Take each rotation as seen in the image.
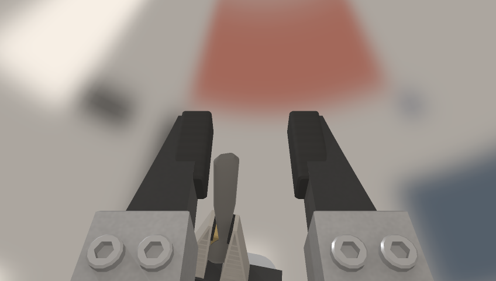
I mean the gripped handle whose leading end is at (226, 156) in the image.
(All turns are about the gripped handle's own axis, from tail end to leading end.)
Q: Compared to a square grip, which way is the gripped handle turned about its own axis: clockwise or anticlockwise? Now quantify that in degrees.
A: 21.8° anticlockwise

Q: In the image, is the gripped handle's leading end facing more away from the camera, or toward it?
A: toward

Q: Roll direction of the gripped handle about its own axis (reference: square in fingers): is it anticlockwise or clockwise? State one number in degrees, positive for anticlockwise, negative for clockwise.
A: 21.8
